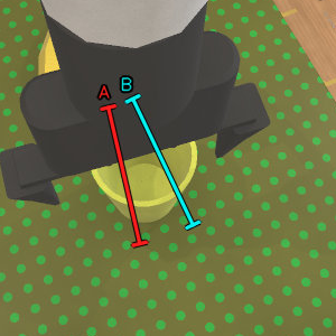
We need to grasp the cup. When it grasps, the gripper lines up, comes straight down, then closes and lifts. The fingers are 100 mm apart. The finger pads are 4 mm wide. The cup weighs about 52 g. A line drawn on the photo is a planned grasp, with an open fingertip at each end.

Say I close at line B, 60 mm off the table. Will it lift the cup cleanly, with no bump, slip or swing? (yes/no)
yes
